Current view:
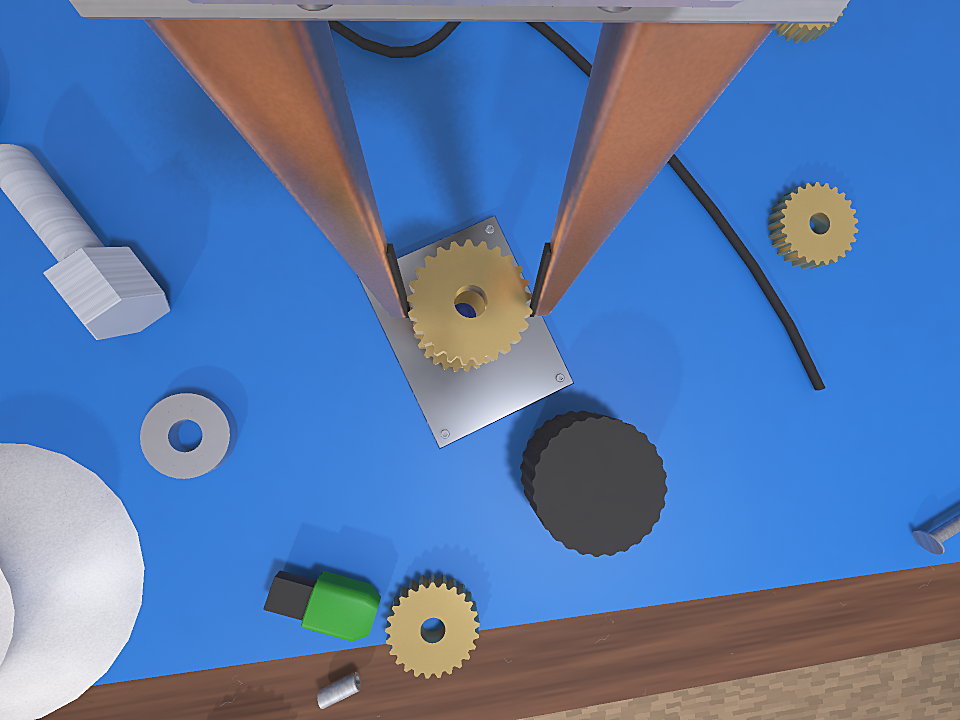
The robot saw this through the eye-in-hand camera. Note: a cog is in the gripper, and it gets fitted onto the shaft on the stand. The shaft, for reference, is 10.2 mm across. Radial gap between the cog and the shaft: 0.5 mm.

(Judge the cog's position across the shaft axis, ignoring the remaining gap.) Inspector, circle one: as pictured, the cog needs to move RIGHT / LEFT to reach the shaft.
Left
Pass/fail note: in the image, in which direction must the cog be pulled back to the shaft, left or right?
Left
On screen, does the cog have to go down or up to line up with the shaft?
Down
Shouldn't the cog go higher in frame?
No
